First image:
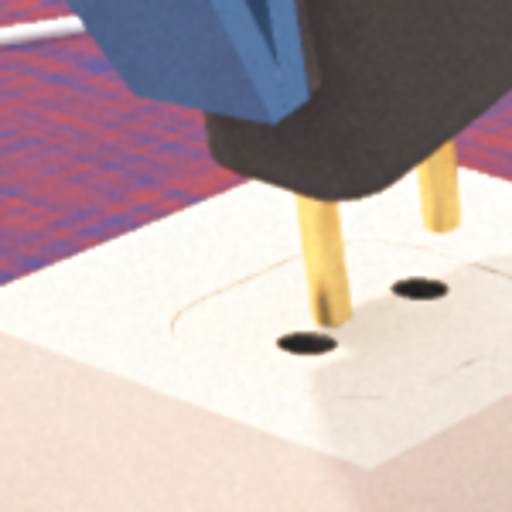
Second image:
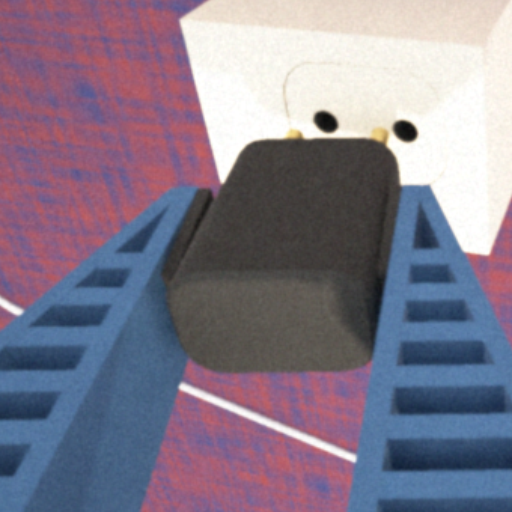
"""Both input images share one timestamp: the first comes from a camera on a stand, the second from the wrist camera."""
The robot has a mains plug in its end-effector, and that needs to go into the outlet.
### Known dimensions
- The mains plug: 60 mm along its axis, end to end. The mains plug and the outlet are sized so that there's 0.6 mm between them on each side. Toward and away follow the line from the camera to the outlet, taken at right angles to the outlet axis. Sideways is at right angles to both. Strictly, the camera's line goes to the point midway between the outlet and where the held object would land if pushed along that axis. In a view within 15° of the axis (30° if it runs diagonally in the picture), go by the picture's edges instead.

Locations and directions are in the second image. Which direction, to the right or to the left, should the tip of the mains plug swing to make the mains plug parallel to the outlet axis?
right

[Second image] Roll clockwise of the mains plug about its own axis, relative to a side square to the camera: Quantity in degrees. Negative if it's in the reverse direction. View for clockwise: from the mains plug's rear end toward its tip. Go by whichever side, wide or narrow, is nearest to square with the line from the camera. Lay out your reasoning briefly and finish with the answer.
Across its tip, its midline runs from (286, 135) to (389, 134)
Square to the camera, that would run from (286, 118) to (387, 151)
So it's rolled about 23° anticlockwise
So: -23

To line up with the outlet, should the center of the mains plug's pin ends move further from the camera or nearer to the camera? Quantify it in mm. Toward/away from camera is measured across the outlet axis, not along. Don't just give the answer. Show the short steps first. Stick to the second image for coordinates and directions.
The second image: tip at (337, 135), outlet at (365, 126)
The first image: tip at (388, 271), outlet at (364, 315)
Let g be the gap along the axis, d the offset away from the second image's camera, and s the offset to the right in the second image
s ≈ -3.6 mm
In the second image it looks 5.1 mm out along the axis: 0.62 g + 0.78 d + 0.01 s = 5.1
In the first image it looks 4.6 mm out along the axis: 0.92 g + 0.38 d - 0.11 s = 4.6
Solving: g = 2.8 mm, d = 4.4 mm
So: nearer, 4.4 mm

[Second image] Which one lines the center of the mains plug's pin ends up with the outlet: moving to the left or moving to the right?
right

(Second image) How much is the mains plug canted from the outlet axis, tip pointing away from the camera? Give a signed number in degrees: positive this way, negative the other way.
9
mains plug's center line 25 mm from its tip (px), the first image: (363, 56)
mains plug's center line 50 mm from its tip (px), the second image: (287, 286)
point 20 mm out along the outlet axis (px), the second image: (328, 175)
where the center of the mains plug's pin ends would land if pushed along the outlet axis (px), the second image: (342, 128)
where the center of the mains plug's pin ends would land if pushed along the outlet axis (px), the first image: (387, 296)

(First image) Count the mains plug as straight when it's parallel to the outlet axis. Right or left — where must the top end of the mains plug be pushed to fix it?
It must be pushed to the right.

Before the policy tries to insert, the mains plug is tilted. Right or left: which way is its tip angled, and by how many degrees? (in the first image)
Right, 8 degrees

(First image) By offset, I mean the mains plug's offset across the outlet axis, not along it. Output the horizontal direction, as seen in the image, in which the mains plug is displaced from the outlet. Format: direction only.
right

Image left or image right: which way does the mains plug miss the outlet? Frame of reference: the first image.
Image right
